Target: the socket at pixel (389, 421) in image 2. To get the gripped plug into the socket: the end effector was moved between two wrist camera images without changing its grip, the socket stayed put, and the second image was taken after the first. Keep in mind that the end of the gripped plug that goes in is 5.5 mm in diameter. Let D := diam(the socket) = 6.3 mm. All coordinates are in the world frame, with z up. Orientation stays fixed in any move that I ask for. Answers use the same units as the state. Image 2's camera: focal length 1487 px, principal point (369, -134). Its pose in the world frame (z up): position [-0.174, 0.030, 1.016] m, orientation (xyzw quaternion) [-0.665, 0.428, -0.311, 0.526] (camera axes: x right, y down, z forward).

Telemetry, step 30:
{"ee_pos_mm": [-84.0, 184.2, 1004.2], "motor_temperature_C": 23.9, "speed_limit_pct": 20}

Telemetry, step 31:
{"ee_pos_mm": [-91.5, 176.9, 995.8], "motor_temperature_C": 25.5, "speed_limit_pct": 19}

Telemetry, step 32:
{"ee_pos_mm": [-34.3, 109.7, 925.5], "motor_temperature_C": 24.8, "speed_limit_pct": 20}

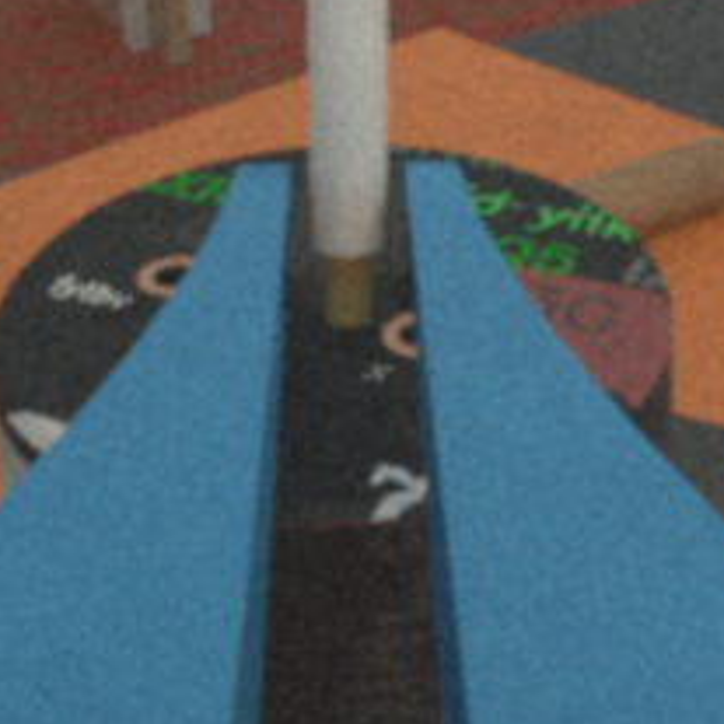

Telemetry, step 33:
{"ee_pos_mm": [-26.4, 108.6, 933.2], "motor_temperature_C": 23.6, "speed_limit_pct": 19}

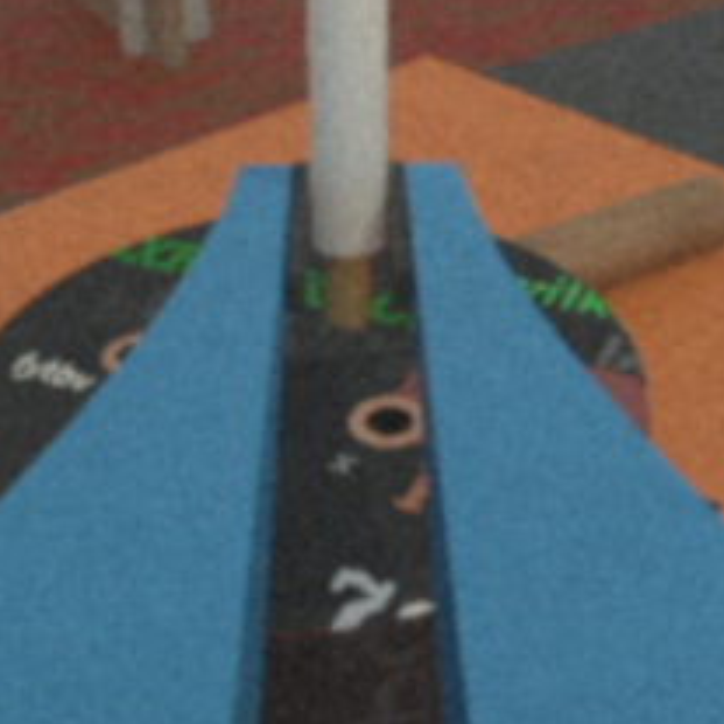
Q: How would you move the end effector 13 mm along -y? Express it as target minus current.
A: [0.0, -13.0, 0.0]
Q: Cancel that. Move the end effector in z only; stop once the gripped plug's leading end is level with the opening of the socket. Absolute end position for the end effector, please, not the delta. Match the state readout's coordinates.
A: [-26.4, 108.6, 919.4]
